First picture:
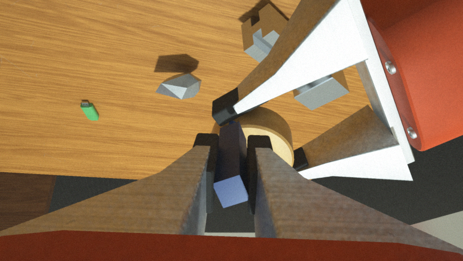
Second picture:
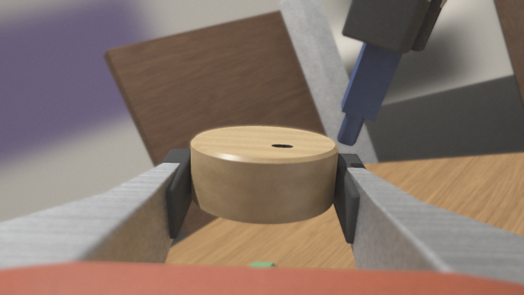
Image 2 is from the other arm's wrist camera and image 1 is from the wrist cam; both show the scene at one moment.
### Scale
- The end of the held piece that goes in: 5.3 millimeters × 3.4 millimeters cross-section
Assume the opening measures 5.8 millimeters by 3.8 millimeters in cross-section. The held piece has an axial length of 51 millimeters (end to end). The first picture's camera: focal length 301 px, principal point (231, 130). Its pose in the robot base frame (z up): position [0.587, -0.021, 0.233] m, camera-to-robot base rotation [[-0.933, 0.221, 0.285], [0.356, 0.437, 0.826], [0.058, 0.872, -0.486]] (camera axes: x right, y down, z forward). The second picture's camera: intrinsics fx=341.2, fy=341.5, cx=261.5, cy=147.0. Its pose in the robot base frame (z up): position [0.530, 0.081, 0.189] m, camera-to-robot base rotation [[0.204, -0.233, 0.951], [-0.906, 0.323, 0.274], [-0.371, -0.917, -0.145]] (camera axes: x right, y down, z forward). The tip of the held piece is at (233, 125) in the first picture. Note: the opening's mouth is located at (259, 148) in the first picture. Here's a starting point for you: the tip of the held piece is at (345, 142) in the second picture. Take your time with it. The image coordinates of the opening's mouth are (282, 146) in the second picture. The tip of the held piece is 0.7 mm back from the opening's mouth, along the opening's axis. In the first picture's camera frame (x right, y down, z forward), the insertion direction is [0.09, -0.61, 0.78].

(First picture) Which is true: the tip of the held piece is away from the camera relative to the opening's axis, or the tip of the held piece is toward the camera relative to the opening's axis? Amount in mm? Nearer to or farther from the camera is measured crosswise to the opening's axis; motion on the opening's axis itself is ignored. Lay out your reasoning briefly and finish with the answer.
The first picture: tip at (233, 125), opening at (259, 148)
The second picture: tip at (345, 142), opening at (282, 146)
Let g be the gap along the axis, d the offset away from the first picture's camera, and s the offset to the right in the first picture
s ≈ -12.1 mm
In the first picture it looks -9.5 mm out along the axis: 0.66 g + 0.75 d + 0.05 s = -9.5
In the second picture it looks 1.7 mm out along the axis: 0.97 g + 0.12 d - 0.21 s = 1.7
Solving: g = 0.7 mm, d = -12.5 mm
Answer: toward, 12.5 mm

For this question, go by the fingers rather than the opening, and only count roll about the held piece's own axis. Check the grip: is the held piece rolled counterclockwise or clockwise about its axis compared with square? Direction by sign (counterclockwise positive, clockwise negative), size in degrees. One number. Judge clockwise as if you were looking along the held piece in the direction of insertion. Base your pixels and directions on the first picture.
23

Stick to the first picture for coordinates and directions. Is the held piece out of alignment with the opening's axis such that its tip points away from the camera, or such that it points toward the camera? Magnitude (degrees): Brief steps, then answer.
Tip at (233, 125)
50 mm back along its center line: (231, 190)
If it were straight, that would be at (218, 226)
The difference has a component of 30.7 px toward the camera
At about 2.18 px/mm, that's 30.7 / 2.18 = 14.1 mm
Its rear end leans asin(14.1 / 50) = 16° that way, so its tip points away from the camera
Answer: away, 16 degrees

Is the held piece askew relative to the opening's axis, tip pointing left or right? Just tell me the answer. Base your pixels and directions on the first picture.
left
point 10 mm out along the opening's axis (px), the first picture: (258, 164)
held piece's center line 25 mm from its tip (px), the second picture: (380, 51)
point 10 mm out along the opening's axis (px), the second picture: (284, 107)
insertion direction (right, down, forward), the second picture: [-0.04, 0.97, 0.25]
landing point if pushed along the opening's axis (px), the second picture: (344, 145)
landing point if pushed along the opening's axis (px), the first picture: (233, 124)
